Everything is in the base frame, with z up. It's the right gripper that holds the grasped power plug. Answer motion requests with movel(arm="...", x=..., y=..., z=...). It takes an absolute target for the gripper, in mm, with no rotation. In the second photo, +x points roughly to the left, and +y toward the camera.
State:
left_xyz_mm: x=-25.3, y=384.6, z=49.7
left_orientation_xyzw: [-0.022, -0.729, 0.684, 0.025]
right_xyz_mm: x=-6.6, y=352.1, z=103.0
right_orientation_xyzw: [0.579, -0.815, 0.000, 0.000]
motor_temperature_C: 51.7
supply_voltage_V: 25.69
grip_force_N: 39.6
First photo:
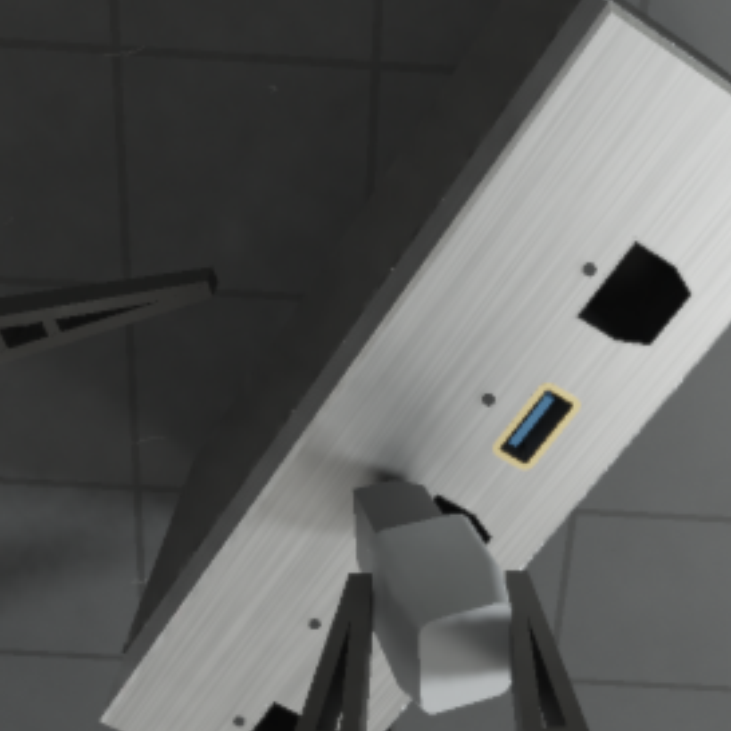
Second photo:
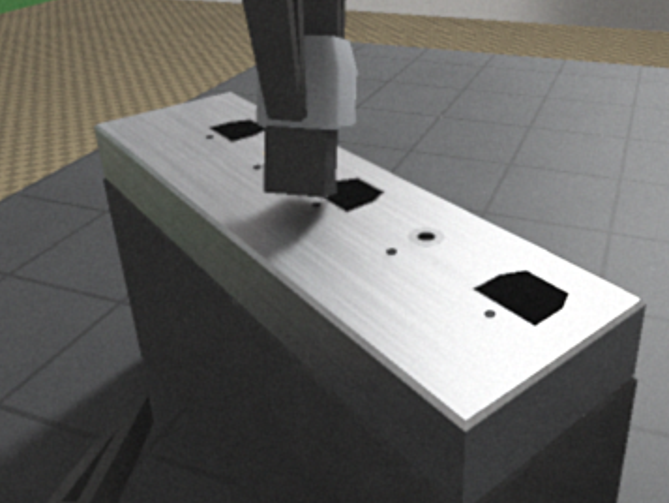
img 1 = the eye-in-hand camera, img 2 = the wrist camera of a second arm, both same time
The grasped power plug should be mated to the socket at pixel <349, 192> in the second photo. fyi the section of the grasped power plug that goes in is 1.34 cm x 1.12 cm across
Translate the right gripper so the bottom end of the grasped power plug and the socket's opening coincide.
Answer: movel(arm="right", x=-16.0, y=346.7, z=99.7)
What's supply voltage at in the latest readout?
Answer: 25.69 V
